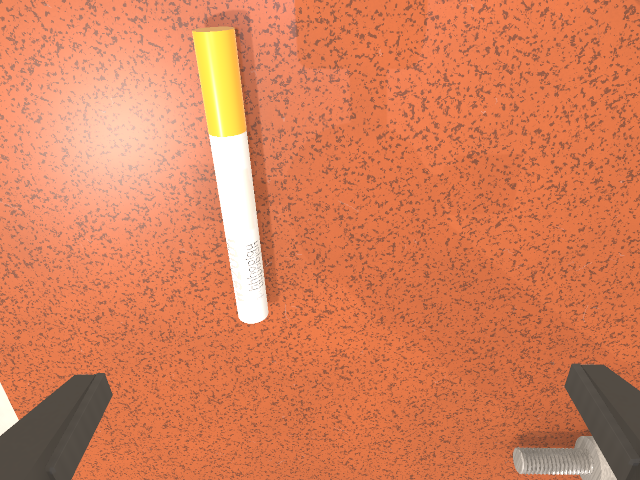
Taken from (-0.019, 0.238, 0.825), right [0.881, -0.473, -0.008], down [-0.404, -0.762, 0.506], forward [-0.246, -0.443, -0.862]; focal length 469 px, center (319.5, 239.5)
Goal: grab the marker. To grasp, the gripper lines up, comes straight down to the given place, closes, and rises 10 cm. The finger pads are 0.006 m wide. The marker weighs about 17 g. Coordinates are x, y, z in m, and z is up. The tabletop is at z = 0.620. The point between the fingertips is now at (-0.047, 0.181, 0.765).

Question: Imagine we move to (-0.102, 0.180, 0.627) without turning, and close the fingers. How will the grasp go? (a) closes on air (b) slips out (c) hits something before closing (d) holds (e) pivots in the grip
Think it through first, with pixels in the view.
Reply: Open fingertips: (137, 195) and (311, 189)
Their height above the table: 0.007 m
Way in: clear.
The fingers overlap it by 0.009 m from their tips.
Width at the pads: 0.015 m
Once gripped, the pads press on it head-on.
Weight: about 17 g
Center of mass: (236, 194), 0.000 m horizontally from the middle of where it's gripped
The pads can hold that.
Answer: d

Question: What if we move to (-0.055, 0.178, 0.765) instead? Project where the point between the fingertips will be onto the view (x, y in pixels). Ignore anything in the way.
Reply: (304, 406)
